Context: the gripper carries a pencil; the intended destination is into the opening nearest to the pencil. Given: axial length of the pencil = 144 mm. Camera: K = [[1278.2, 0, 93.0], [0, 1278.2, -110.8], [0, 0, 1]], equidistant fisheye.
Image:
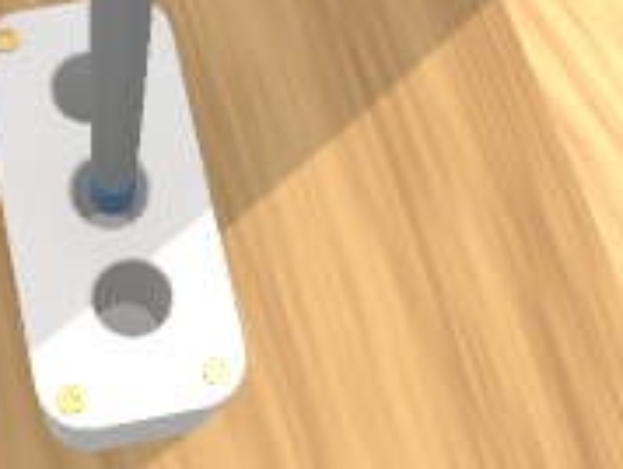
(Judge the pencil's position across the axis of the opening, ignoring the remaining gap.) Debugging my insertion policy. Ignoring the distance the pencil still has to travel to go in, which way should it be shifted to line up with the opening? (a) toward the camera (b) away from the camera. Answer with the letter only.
b
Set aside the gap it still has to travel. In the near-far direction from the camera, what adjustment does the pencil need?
Move it farther from the camera.
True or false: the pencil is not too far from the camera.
True
